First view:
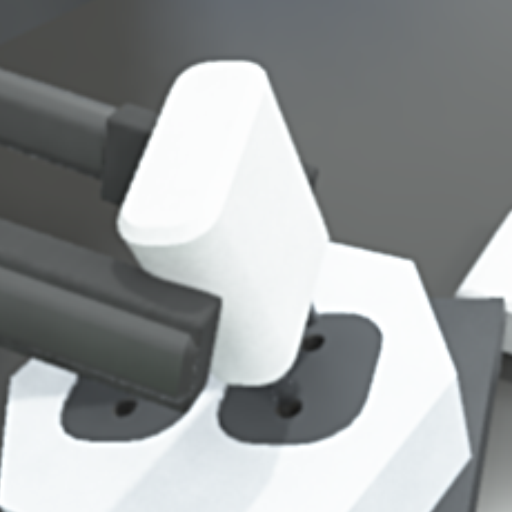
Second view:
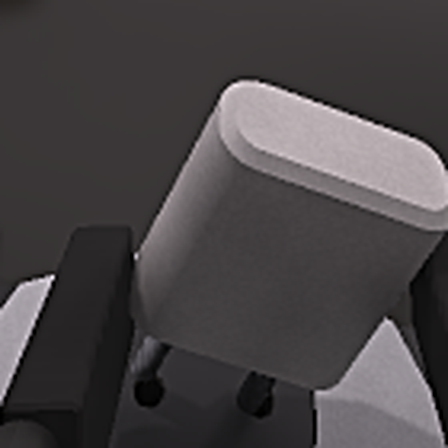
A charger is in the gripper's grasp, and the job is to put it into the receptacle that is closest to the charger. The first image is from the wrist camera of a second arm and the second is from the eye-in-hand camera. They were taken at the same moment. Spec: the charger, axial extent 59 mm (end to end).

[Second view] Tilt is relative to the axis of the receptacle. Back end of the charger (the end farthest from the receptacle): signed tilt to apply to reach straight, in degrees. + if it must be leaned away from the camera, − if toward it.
-3°
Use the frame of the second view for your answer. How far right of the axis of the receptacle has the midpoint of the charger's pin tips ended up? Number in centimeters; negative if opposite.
-0.19
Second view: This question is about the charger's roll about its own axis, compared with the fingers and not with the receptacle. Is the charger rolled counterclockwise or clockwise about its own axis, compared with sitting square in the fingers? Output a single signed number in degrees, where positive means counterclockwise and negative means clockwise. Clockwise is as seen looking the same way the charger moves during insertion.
-3
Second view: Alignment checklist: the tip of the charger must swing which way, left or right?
right
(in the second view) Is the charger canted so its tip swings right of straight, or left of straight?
Left
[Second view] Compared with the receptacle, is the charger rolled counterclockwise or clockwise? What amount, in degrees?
Clockwise, 3 degrees
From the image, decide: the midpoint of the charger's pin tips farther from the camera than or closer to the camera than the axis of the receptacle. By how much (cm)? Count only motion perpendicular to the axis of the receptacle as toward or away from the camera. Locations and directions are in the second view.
Closer, 0.06 cm
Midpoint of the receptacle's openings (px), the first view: [300, 374]
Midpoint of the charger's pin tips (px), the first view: [299, 358]
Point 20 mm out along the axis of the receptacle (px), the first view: [275, 297]
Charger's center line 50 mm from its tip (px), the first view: [209, 180]
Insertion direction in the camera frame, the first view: [0.23, 0.67, 0.70]
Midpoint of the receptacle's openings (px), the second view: [204, 395]
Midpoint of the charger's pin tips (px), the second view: [195, 386]
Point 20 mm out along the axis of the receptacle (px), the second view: [224, 317]
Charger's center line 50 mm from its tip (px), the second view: [319, 184]
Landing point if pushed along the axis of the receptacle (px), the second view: [192, 396]
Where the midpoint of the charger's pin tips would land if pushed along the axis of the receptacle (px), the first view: [302, 367]
